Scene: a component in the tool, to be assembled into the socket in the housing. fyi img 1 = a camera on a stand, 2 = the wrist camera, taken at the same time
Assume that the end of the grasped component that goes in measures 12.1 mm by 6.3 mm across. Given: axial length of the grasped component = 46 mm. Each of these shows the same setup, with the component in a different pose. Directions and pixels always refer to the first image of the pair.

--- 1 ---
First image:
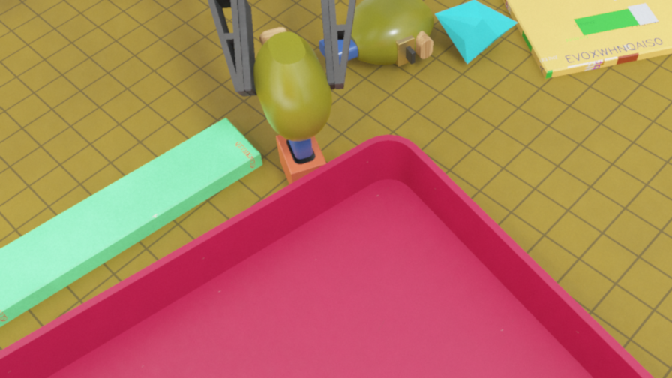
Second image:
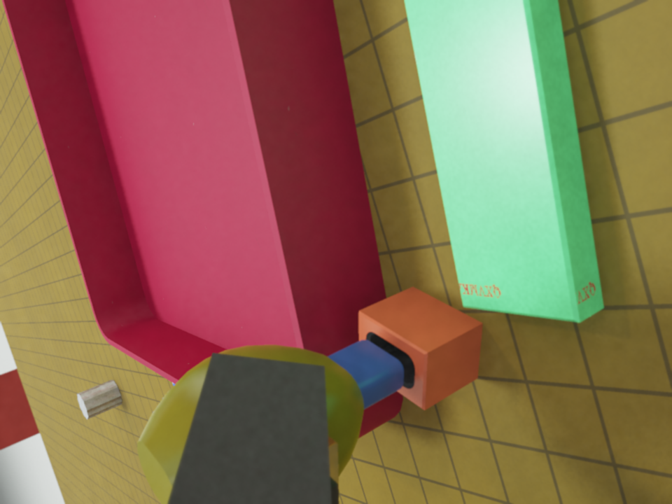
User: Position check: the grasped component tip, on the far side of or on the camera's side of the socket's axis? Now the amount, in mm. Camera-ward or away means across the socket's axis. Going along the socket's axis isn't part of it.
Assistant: Camera's side, 0.1 mm

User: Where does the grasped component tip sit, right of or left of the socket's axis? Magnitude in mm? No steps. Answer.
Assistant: 0.0 mm

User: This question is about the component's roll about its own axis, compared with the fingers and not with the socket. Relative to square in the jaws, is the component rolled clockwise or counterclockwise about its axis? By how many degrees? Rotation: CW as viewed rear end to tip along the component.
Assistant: Counterclockwise, 16°
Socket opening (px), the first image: (300, 148)
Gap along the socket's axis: 1.7 mm

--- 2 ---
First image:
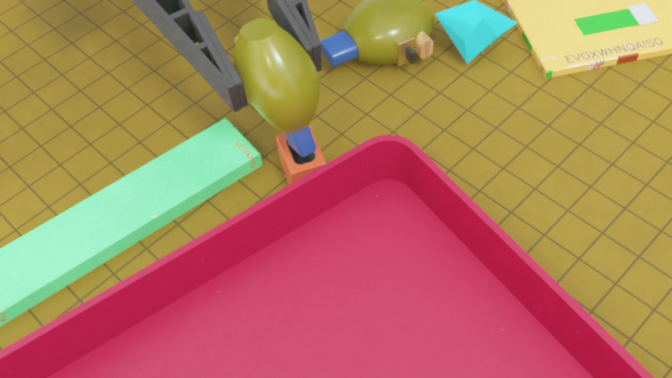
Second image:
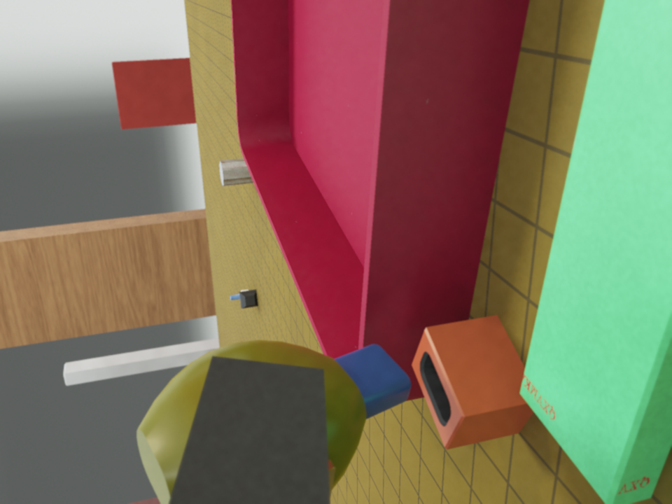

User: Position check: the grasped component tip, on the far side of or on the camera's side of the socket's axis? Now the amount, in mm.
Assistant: Camera's side, 5.0 mm

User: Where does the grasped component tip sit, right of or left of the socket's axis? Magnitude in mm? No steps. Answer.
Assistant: Right, 0.8 mm

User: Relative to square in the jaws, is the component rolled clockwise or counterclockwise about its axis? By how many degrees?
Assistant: Counterclockwise, 5°
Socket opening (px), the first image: (300, 148)
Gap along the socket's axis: 7.1 mm

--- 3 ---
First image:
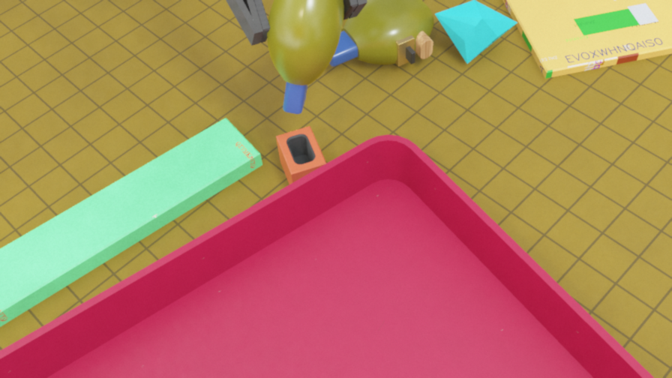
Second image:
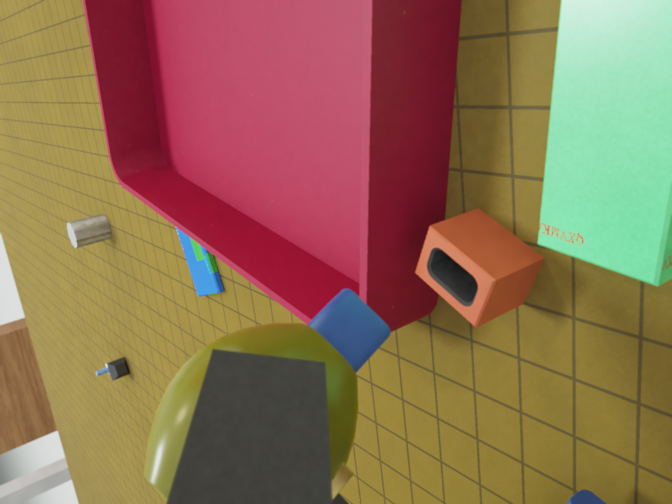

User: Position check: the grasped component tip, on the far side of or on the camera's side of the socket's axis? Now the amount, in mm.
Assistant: Camera's side, 0.1 mm

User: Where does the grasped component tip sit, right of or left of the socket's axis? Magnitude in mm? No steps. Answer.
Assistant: 0.0 mm

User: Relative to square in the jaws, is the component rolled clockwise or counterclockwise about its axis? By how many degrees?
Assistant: Clockwise, 24°
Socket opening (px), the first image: (300, 148)
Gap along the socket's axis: 22.8 mm
